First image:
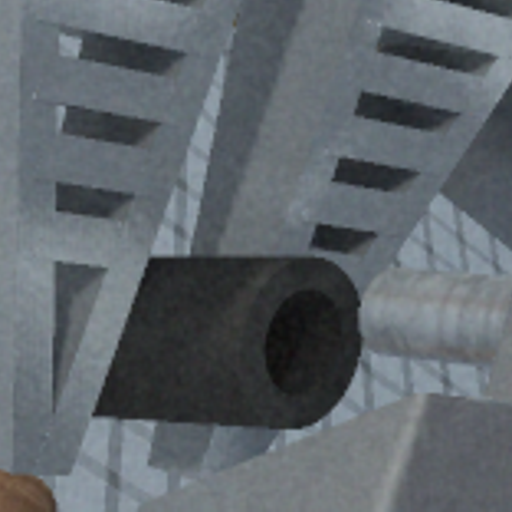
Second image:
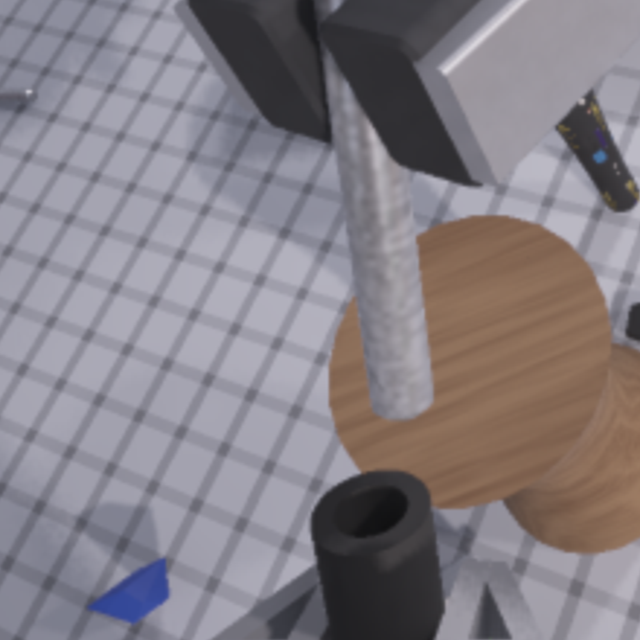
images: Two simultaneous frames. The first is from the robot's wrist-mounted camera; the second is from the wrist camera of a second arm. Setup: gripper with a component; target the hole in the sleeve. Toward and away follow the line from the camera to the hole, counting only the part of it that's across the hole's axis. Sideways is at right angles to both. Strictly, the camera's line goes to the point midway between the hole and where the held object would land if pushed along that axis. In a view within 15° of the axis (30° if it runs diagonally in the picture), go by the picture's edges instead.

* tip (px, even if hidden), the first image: [382, 310]

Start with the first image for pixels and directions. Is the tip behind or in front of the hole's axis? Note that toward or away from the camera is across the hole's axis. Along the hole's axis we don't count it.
in front

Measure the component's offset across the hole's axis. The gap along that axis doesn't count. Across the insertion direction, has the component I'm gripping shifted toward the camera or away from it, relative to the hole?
It has shifted toward the camera.
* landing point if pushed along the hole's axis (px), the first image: [253, 307]
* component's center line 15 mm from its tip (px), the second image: [383, 247]
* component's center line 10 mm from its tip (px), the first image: [492, 321]

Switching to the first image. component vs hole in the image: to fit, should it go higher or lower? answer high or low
low

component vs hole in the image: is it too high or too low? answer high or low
high
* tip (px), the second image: [403, 407]
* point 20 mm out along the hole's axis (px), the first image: [510, 348]
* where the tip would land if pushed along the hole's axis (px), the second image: [419, 523]
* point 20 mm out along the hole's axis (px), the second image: [341, 324]
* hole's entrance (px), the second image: [371, 510]
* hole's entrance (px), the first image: [303, 341]

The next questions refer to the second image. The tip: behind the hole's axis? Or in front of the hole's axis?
in front

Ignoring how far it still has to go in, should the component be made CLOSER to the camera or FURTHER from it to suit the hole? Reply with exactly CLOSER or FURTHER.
FURTHER

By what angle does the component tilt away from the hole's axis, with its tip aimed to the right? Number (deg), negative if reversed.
0
